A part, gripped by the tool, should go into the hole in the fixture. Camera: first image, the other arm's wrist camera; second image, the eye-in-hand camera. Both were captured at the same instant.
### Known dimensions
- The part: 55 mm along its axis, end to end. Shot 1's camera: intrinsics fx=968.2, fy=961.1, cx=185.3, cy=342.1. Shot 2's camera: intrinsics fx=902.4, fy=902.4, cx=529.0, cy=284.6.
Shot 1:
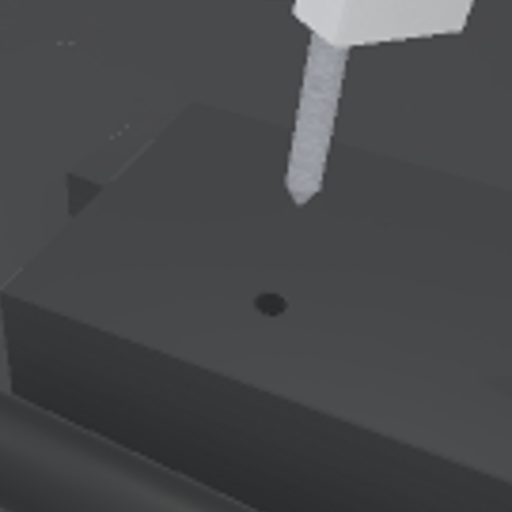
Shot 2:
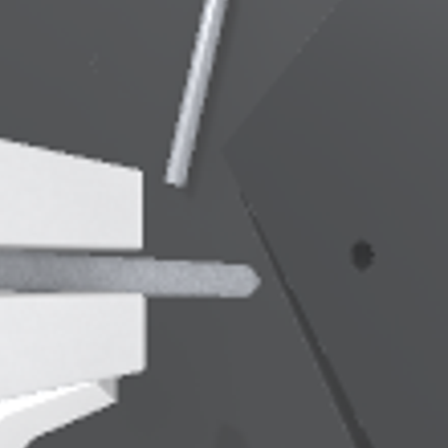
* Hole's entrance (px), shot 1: x=271, y=303
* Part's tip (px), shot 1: x=299, y=202
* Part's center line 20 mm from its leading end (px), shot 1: x=324, y=72
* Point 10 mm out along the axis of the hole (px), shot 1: x=277, y=255
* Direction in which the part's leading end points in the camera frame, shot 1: [-0.09, 0.77, 0.63]
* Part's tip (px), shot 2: x=257, y=281
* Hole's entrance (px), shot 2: x=361, y=255
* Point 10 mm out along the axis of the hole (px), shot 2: x=320, y=254
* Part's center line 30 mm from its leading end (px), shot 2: x=86, y=274
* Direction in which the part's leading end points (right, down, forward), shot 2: [0.47, 0.03, 0.88]
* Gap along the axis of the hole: 23 mm
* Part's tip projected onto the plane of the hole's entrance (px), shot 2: x=360, y=280
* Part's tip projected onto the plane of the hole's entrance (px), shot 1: x=283, y=320
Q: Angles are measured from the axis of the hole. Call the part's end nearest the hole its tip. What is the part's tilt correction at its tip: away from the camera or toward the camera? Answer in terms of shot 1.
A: The tip needs 4° away from the camera.
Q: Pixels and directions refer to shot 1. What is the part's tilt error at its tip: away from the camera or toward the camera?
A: The tip is off by 4° toward the camera.
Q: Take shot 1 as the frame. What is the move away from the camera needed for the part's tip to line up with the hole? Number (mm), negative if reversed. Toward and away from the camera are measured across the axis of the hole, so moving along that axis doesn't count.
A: 4
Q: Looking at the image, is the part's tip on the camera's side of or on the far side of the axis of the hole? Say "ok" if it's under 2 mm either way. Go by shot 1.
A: Camera's side
